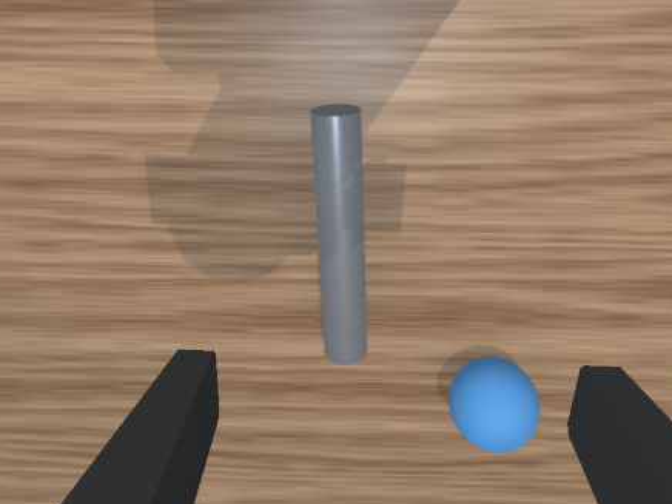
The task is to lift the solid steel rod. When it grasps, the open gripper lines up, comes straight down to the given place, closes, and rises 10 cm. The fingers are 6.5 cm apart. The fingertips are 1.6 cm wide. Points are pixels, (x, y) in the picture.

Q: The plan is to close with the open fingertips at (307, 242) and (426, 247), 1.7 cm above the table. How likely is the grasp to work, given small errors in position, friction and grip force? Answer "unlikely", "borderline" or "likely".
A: borderline
